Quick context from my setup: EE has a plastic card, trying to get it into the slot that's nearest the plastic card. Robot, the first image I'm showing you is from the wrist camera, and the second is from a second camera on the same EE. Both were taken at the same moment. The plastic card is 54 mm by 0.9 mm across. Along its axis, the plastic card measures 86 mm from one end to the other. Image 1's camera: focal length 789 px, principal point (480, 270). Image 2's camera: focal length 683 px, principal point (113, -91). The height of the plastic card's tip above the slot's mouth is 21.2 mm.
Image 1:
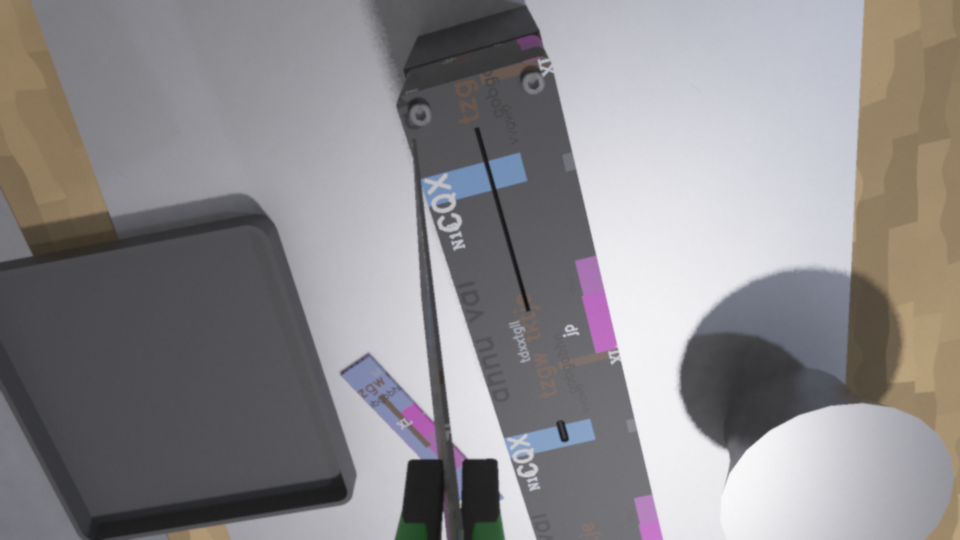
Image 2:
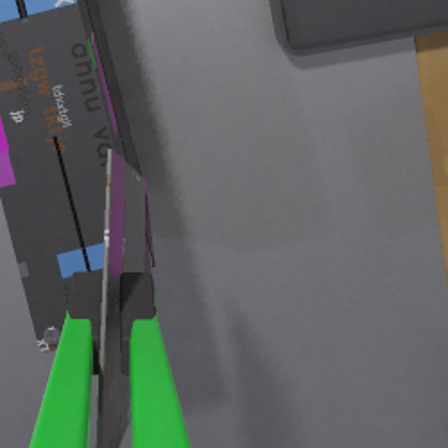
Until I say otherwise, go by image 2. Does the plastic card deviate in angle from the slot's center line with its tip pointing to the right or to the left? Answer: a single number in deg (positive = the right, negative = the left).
7
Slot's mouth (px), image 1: (503, 224)
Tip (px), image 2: (142, 278)
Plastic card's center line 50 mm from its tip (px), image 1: (439, 408)
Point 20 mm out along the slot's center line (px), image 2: (71, 248)
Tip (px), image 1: (418, 225)
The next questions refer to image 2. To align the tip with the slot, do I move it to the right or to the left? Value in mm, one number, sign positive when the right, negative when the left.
-21.2
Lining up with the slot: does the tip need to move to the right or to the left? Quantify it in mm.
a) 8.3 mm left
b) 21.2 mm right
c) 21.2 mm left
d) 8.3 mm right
c
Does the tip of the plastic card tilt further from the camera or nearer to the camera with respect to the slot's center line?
Further
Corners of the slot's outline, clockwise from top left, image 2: (53, 139), (57, 138), (97, 295), (93, 296)
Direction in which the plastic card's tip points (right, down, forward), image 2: [0.12, 0.43, 0.90]
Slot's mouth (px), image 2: (75, 217)
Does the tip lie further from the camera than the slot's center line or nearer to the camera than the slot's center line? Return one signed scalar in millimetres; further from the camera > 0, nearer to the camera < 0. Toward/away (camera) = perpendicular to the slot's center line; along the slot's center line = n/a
7.8
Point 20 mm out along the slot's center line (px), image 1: (506, 254)
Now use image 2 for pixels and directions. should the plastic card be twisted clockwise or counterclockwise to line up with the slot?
counterclockwise
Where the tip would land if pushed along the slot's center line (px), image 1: (423, 196)
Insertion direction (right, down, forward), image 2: [0.00, 0.00, 1.00]
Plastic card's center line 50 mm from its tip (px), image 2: (124, 291)
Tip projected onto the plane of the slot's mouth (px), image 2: (140, 243)
